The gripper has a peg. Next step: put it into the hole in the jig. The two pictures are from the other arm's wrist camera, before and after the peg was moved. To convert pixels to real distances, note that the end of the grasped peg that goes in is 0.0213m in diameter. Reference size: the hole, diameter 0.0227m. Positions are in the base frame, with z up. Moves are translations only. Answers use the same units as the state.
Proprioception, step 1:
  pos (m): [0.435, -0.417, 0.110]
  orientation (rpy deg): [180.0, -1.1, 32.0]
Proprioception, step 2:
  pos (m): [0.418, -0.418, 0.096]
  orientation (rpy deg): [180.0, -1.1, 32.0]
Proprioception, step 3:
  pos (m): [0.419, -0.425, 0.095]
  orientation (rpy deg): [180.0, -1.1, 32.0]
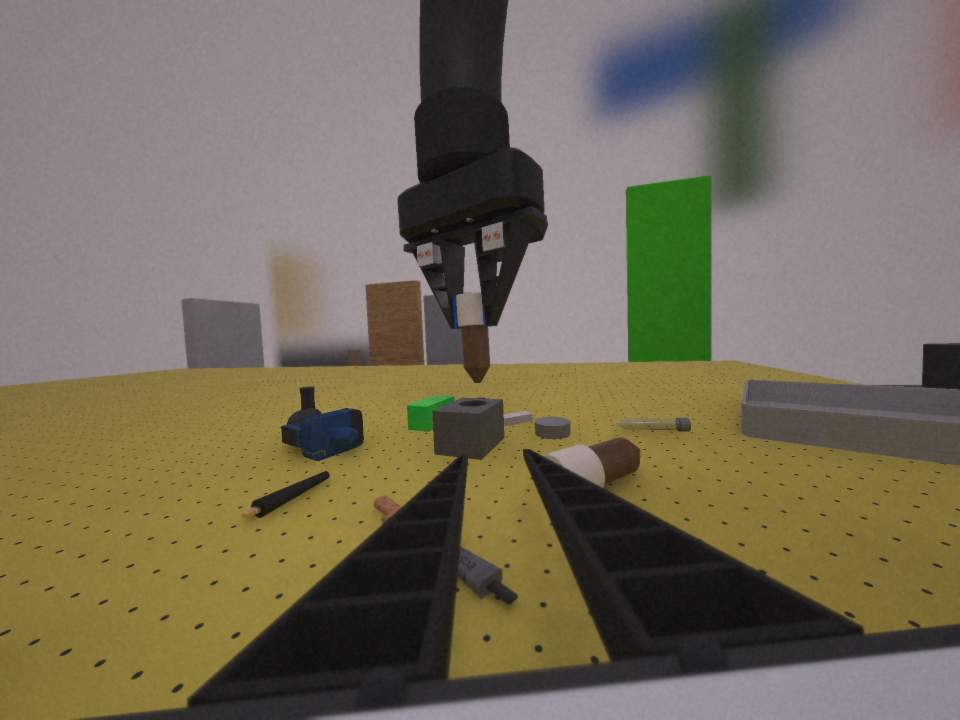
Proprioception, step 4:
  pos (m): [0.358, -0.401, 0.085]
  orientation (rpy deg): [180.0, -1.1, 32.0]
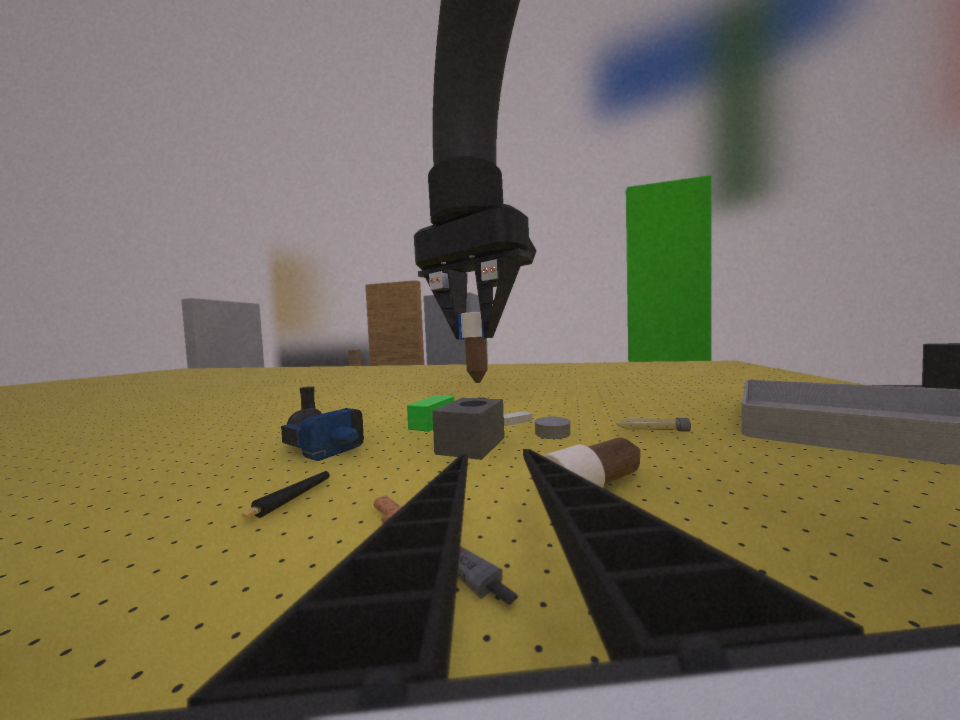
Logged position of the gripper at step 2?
[0.418, -0.418, 0.096]
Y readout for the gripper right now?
-0.401 m
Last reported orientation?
[180.0, -1.1, 32.0]
